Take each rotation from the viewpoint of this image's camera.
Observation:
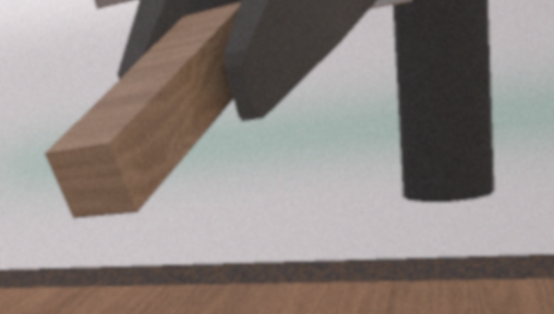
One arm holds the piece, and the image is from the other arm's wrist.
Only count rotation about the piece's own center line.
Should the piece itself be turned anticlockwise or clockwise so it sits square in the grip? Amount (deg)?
5 degrees clockwise
